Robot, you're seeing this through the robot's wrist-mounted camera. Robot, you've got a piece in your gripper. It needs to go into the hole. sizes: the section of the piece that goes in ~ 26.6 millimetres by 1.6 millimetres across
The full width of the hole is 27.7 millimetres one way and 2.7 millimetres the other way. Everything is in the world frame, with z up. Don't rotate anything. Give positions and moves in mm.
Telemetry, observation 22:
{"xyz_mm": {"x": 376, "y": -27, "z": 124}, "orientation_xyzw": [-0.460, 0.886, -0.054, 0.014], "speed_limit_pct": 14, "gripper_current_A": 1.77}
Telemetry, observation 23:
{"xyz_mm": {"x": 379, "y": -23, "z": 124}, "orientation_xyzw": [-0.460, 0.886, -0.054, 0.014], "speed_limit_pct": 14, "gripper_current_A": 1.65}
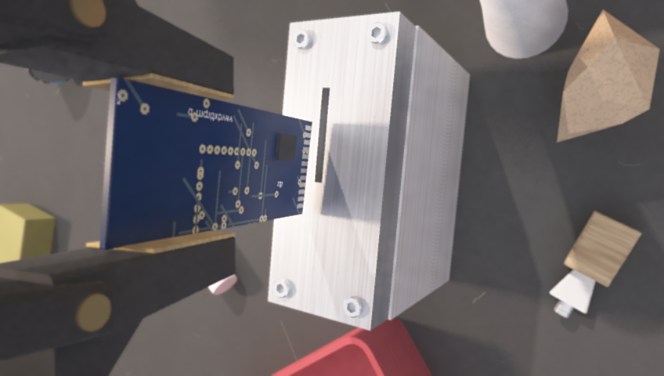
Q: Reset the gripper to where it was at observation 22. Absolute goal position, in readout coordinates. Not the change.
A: {"x": 376, "y": -27, "z": 124}

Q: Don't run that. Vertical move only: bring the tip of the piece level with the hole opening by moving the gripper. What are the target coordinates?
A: {"x": 379, "y": -23, "z": 120}
